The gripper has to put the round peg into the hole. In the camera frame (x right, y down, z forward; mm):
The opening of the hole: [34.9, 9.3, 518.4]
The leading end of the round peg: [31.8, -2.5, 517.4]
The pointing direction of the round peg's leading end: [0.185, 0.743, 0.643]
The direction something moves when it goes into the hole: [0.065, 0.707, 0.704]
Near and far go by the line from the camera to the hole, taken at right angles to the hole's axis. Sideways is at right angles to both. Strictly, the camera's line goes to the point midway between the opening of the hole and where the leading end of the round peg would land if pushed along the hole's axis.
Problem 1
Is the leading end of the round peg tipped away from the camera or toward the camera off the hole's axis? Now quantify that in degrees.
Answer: toward, 4 degrees

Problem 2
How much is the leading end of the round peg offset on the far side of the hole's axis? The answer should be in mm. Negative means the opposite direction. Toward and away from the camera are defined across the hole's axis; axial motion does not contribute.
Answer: 7.5

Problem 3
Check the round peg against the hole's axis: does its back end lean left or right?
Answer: left
